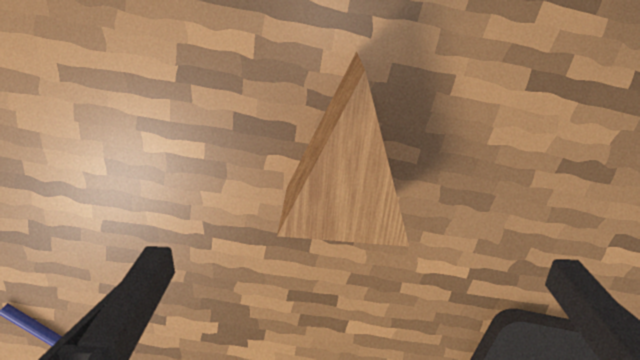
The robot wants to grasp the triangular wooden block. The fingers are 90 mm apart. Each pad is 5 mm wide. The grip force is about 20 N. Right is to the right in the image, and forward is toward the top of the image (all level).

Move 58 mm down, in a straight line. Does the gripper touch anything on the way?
No

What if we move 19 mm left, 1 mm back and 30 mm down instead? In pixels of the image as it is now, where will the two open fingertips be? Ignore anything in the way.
[145, 202] and [436, 211]

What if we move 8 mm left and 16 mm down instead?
[166, 223] and [489, 233]
